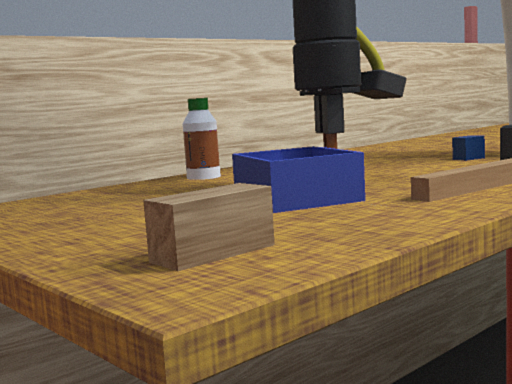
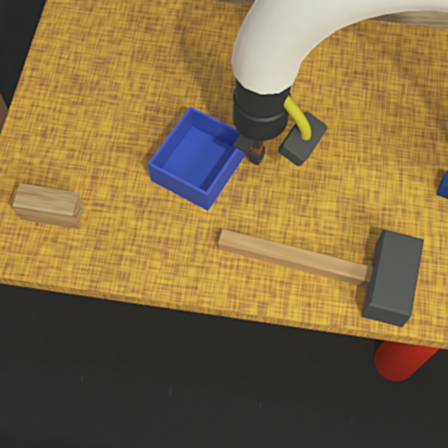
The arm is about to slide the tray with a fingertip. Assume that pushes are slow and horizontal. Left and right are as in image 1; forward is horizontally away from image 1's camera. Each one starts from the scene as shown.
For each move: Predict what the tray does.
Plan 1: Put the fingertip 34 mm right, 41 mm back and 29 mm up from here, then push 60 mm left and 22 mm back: It slides along with almost no turn.
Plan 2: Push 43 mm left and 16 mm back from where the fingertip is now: It slides, and turns counterclockwise by about 20° (seen from above).
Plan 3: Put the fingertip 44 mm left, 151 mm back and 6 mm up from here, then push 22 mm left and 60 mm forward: It slides, and turns clockwise by about 20° (seen from above).
